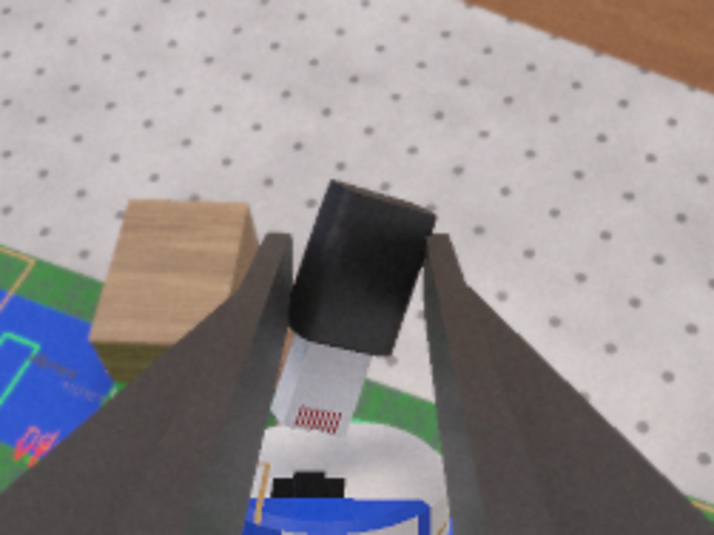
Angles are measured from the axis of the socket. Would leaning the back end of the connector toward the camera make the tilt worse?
No

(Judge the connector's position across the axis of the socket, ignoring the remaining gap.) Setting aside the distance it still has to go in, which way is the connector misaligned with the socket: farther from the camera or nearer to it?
Farther

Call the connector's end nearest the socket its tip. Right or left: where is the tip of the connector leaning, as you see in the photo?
left
